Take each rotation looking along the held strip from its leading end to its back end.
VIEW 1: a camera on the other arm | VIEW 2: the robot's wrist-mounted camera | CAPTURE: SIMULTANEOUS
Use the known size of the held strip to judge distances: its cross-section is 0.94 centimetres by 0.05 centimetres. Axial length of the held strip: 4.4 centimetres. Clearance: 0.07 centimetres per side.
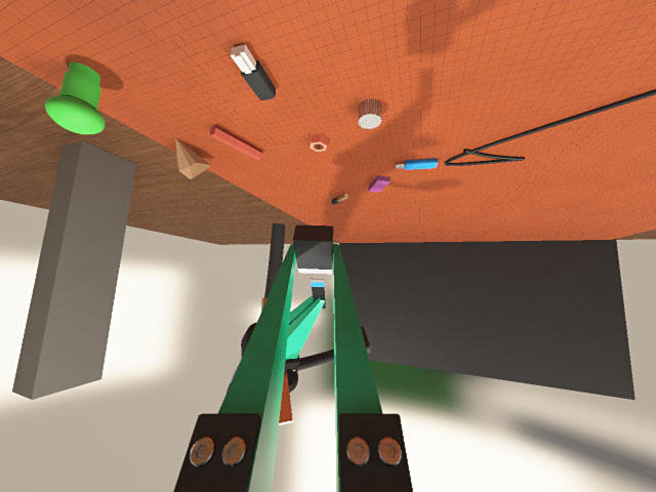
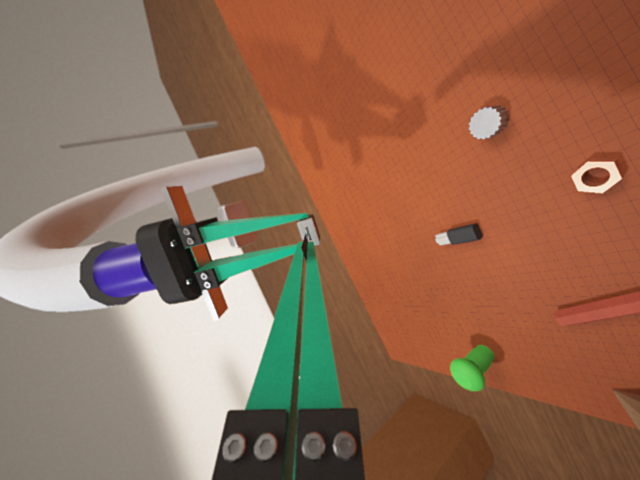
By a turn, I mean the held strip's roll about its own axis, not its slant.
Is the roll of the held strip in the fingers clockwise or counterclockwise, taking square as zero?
clockwise
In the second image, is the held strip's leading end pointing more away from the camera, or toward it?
away
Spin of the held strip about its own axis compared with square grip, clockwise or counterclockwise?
clockwise
